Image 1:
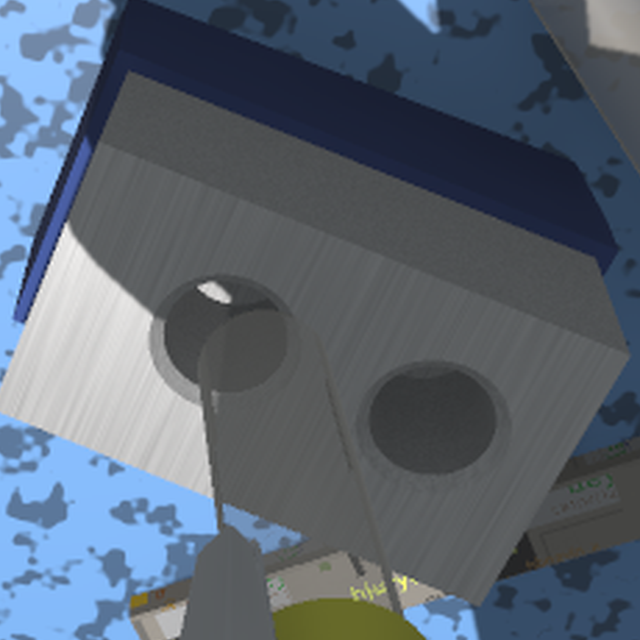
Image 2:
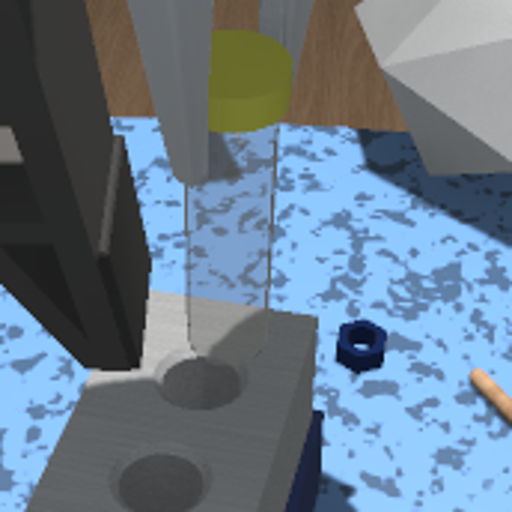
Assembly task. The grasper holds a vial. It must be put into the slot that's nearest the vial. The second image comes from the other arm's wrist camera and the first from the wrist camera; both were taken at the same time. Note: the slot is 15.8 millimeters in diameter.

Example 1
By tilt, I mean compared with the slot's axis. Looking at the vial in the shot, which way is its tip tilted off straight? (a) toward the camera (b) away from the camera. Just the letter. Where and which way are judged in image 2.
b
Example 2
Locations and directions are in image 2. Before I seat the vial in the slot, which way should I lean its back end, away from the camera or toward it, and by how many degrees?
Away from the camera, by 8 degrees.
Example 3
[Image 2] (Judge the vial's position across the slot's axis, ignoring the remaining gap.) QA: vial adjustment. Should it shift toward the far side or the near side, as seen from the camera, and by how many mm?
Far side, 4.7 mm
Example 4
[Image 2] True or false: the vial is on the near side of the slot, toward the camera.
True
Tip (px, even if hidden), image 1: (262, 364)
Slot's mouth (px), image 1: (224, 343)
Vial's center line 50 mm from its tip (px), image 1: (319, 635)
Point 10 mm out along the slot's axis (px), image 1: (218, 381)
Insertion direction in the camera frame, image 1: [0.17, -0.38, 0.91]
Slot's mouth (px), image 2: (200, 376)
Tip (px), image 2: (227, 338)
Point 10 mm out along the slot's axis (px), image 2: (200, 338)
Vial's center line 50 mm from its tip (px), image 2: (231, 131)
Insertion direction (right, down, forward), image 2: [-0.05, 0.68, 0.73]
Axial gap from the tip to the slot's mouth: 14.1 mm
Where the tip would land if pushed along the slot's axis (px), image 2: (227, 392)
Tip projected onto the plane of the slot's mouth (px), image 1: (267, 312)
